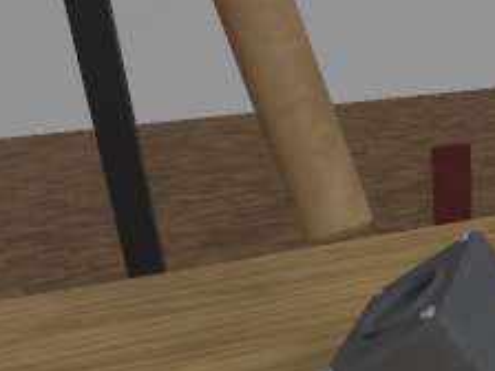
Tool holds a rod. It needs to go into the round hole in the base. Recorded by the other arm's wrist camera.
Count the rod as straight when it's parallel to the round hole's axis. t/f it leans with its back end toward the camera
false
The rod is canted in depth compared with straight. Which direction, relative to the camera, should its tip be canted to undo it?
Away from the camera
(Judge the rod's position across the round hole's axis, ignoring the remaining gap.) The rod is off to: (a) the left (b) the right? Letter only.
a
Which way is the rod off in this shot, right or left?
It's off to the left.
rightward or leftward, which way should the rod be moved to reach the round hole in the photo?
rightward
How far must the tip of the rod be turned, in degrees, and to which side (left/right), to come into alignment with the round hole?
19 degrees, right
